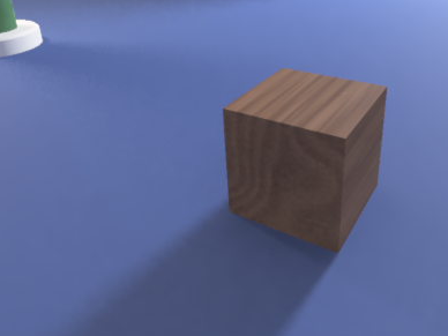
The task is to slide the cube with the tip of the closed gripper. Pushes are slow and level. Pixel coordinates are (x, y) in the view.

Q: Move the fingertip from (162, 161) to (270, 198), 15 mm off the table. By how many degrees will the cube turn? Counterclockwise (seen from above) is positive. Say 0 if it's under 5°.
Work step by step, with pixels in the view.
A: In the view, it goes mostly right.
The center of mass is at (307, 150). Projected to the push's height, it's at (306, 174).
The push's line passes below the center of mass.
Pushing right, below the center of mass, turns it counterclockwise.
Answer: 38
